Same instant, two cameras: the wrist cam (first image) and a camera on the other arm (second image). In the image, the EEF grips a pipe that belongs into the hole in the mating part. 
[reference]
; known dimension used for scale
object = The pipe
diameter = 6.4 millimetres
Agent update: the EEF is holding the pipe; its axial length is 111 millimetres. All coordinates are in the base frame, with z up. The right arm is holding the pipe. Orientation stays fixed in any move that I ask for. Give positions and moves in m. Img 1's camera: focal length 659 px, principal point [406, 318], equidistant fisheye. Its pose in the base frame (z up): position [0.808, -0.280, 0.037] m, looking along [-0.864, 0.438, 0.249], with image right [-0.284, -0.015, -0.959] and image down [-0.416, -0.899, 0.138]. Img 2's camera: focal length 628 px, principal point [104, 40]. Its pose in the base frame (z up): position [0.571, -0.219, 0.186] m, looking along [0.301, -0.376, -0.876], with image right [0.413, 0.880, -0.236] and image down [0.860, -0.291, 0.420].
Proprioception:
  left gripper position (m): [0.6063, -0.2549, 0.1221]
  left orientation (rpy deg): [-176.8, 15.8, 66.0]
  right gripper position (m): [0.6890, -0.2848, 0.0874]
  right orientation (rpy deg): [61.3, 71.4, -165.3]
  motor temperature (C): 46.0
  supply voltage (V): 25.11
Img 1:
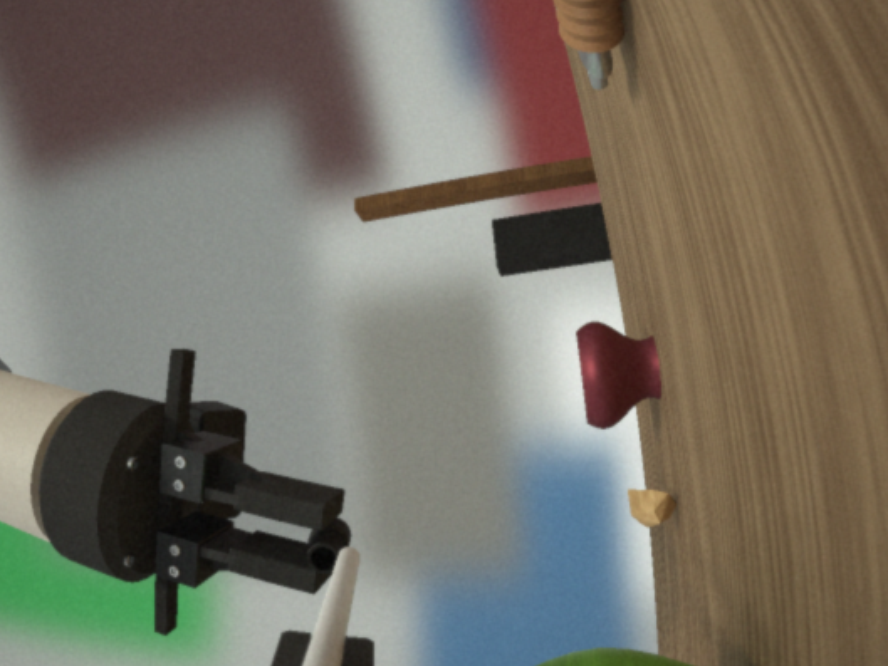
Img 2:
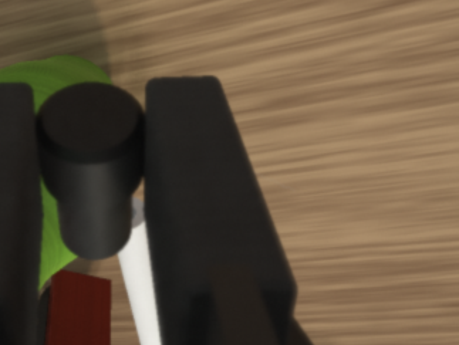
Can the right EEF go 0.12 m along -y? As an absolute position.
[0.6890, -0.4048, 0.0874]
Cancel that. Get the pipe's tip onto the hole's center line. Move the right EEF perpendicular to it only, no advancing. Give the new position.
[0.6898, -0.2882, 0.0963]
